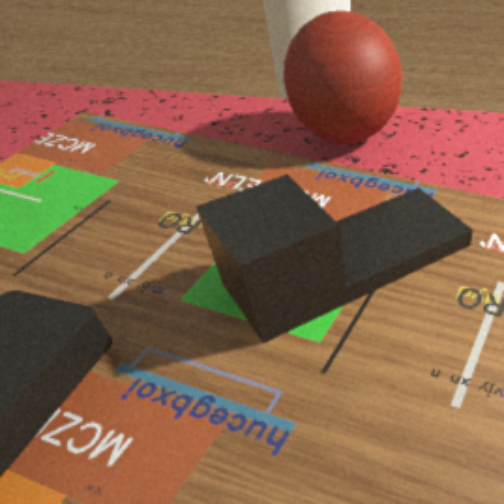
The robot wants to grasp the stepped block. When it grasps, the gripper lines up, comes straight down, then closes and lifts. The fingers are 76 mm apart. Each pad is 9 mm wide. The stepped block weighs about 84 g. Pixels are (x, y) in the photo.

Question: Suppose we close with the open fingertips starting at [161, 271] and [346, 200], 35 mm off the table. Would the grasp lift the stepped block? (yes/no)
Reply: yes
